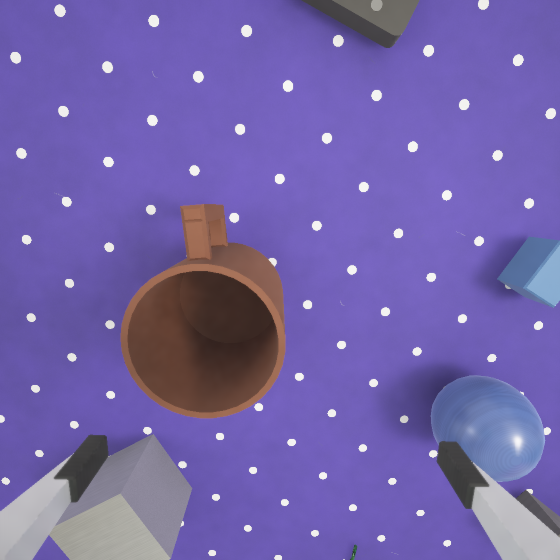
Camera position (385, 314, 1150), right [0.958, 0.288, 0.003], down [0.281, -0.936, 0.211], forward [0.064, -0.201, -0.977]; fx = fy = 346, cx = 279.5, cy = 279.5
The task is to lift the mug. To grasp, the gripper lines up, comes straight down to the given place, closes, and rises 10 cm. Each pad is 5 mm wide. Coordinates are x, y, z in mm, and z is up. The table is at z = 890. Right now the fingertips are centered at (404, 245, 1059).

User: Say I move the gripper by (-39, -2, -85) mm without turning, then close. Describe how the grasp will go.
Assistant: It's held firmly, and lifts cleanly.

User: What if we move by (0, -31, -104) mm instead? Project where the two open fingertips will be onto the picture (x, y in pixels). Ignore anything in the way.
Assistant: (180, 372) and (342, 375)

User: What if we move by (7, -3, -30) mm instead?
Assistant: (161, 404) and (415, 409)
